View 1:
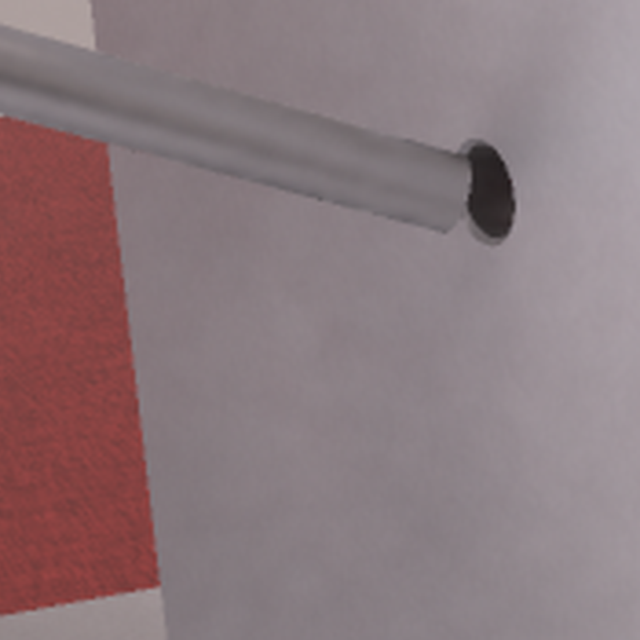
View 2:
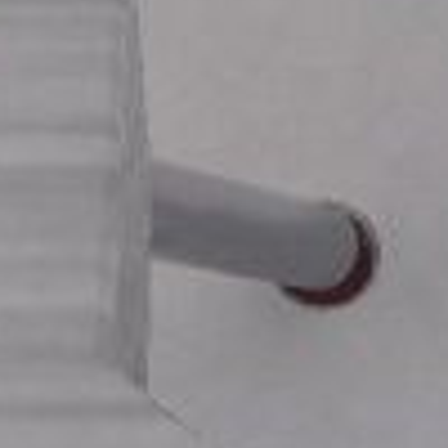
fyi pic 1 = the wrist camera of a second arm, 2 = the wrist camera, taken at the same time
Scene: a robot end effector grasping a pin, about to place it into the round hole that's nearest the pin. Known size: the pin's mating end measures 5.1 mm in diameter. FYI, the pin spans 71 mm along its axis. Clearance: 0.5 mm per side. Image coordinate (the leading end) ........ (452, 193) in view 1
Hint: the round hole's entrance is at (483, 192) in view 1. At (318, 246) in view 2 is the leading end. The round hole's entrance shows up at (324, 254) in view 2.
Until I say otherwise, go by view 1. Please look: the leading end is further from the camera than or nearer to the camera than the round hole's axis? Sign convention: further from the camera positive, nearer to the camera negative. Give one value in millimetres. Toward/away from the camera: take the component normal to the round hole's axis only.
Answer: +0.2
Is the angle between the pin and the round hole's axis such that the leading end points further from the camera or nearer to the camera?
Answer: nearer
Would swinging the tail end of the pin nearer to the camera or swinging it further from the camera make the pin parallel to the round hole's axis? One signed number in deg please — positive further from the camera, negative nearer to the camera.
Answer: -6
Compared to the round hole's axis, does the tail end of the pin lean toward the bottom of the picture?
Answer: no
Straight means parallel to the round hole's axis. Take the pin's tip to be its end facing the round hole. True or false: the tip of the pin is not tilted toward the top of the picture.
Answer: True
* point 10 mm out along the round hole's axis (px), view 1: (351, 221)
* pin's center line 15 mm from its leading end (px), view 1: (234, 133)
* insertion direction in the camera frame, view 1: [0.78, -0.25, 0.57]
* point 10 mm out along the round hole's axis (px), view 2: (318, 198)
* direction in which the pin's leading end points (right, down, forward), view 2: [0.39, 0.28, 0.88]
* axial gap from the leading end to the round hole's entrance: 2.2 mm
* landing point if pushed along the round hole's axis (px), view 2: (319, 258)
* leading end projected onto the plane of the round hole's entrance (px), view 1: (480, 187)
